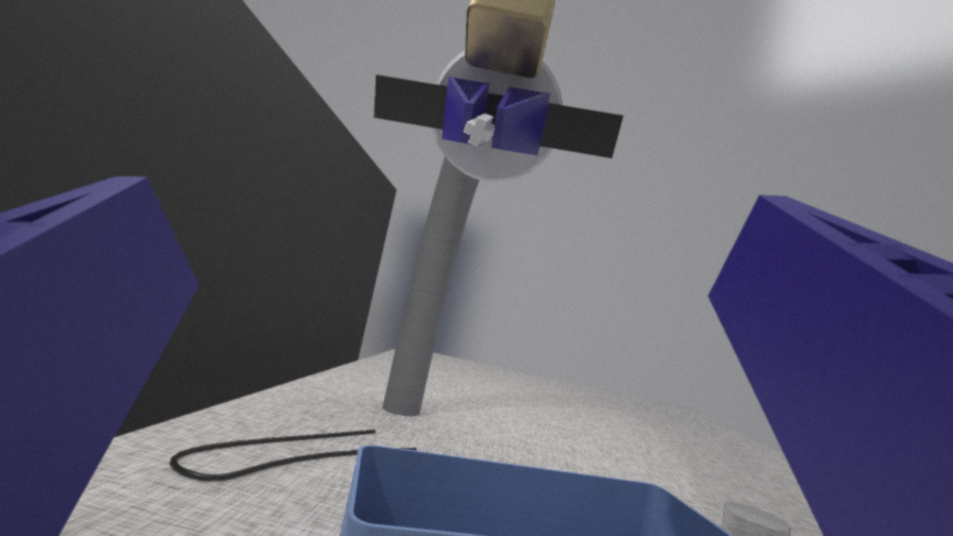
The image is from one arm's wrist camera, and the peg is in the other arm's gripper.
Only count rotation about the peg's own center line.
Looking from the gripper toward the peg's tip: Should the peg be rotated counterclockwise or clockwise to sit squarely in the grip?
clockwise
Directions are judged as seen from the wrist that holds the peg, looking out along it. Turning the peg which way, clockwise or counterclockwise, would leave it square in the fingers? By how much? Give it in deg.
clockwise, 12°
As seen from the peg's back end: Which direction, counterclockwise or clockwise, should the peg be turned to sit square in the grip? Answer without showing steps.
clockwise
